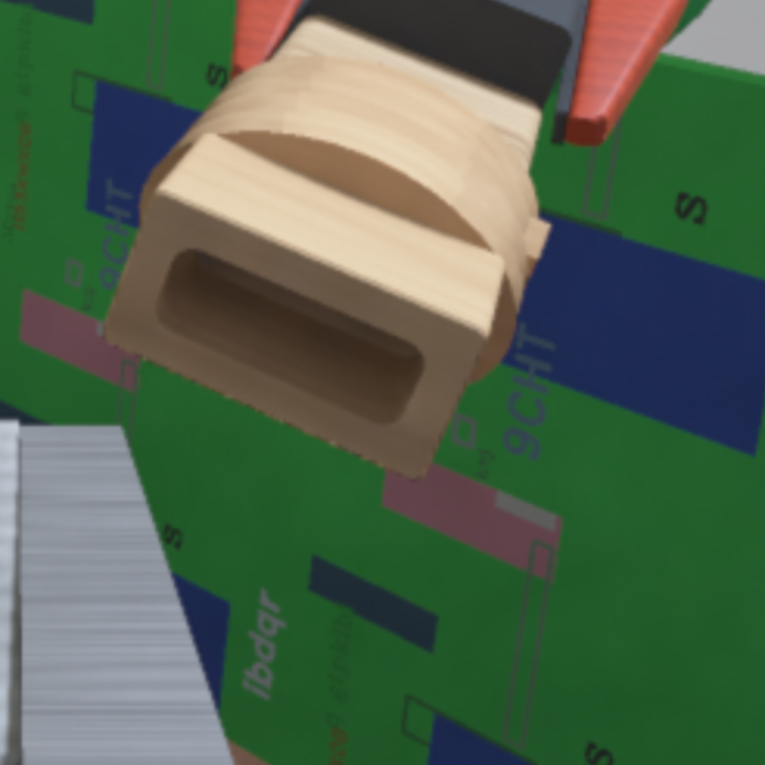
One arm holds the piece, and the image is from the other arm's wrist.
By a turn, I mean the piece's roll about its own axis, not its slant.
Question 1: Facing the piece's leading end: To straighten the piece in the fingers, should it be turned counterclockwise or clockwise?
Counterclockwise

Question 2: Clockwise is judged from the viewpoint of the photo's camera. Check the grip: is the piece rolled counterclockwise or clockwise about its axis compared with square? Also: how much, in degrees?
15 degrees clockwise

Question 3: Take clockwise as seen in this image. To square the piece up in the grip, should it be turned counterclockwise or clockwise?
Counterclockwise

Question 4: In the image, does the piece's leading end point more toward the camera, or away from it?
Toward
